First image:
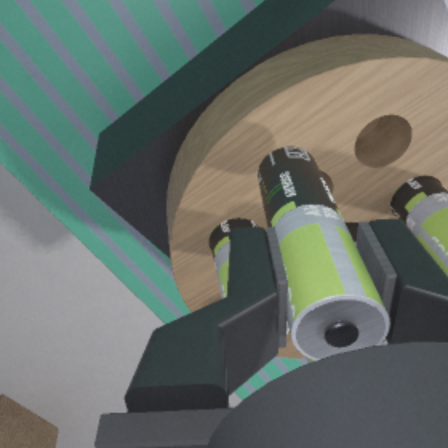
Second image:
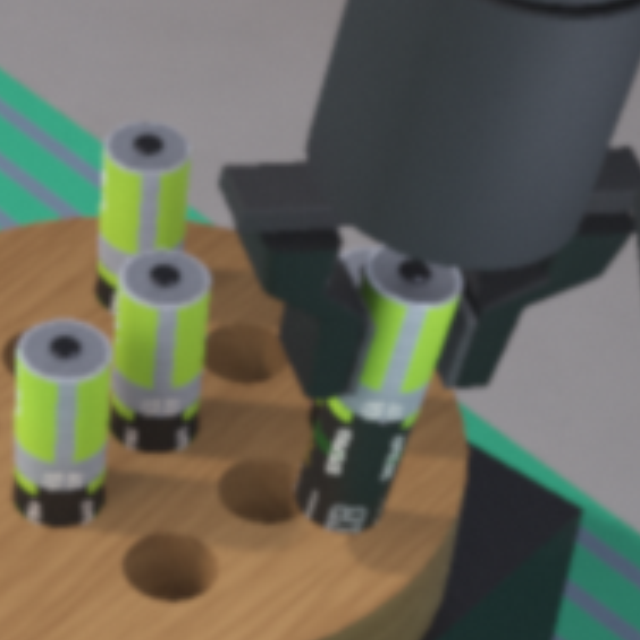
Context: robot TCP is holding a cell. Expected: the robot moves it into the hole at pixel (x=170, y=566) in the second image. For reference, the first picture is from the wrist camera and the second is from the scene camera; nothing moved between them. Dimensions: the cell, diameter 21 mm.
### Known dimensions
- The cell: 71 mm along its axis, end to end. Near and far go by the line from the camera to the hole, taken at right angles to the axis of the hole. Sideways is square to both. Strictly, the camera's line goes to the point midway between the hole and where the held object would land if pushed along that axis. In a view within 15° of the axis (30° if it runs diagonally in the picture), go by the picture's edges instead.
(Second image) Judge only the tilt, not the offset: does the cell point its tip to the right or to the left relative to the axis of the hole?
left
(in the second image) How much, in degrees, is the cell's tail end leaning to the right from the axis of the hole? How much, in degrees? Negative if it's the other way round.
7
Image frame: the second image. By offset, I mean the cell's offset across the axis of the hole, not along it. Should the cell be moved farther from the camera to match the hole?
No
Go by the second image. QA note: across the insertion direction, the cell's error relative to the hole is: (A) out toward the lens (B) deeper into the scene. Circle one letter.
B
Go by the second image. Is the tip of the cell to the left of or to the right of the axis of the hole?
right
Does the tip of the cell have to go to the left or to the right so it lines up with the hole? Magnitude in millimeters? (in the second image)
36.4 mm left
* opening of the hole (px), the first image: [383, 142]
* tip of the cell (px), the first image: [287, 173]
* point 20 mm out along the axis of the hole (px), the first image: [410, 169]
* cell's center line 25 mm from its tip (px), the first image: [300, 213]
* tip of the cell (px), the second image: [338, 501]
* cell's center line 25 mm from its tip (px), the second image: [364, 424]
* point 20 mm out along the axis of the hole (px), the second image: [175, 505]
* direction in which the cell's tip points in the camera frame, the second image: [-0.16, 0.66, 0.73]
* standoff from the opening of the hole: 10.9 mm
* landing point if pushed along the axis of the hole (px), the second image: [333, 534]
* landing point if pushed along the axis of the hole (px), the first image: [278, 158]
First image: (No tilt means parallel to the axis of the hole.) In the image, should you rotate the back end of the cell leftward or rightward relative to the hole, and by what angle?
Rightward, 4°
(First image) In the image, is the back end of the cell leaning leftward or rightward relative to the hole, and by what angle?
Leftward, 4°
